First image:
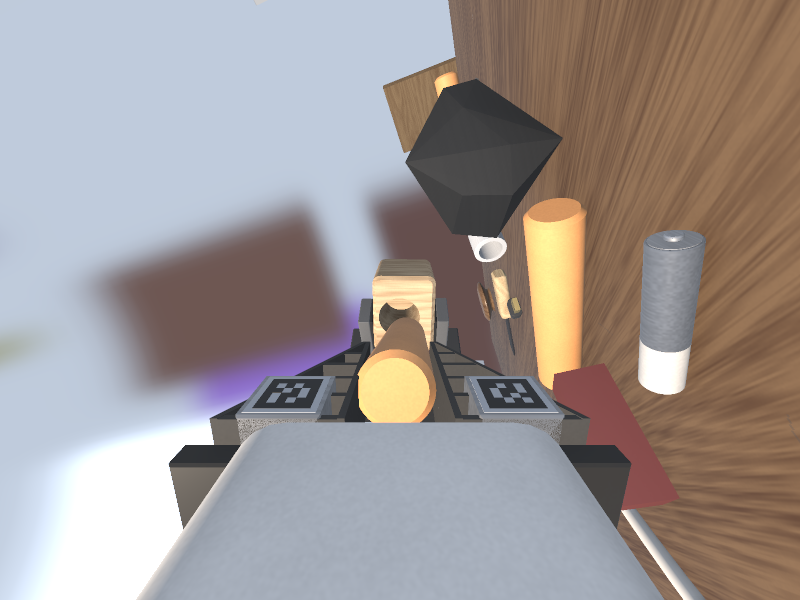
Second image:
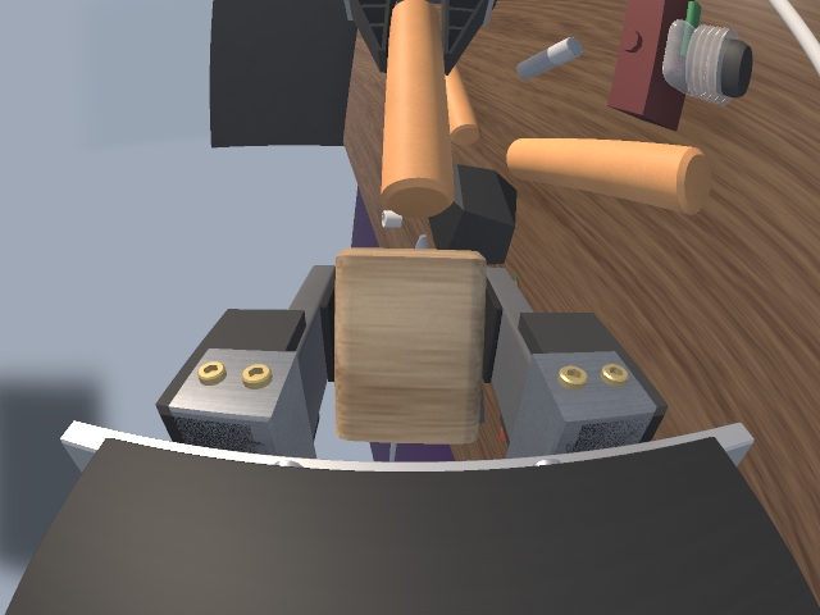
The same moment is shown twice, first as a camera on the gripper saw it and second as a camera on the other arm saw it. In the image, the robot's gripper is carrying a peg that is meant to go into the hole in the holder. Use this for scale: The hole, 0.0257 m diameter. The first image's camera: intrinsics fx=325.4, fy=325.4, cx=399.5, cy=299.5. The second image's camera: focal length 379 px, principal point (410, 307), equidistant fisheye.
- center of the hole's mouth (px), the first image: (399, 317)
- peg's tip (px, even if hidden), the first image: (406, 335)
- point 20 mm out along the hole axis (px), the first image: (398, 331)
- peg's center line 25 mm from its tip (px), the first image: (404, 342)
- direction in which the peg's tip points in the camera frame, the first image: [0.05, -0.03, 1.00]
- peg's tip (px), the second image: (417, 203)
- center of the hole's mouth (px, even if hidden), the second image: (402, 256)
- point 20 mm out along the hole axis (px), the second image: (404, 192)
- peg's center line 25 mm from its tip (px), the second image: (416, 139)
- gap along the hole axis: 15.5 mm
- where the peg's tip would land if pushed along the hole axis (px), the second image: (416, 255)
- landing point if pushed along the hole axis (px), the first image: (406, 325)
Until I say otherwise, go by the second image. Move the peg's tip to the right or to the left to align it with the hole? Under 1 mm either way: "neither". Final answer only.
left
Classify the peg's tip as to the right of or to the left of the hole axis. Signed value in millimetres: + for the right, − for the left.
4.3
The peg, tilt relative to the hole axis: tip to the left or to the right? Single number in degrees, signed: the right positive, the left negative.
1
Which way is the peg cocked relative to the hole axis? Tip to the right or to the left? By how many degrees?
1° right
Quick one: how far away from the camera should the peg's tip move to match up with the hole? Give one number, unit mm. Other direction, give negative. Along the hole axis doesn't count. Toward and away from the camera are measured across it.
5.0
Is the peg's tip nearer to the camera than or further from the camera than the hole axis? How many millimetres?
5.0 mm nearer
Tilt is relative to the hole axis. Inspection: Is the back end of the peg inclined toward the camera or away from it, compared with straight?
The back end is inclined 18° away from the camera.
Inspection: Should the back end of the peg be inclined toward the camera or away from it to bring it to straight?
The back end should be inclined 18° toward the camera.
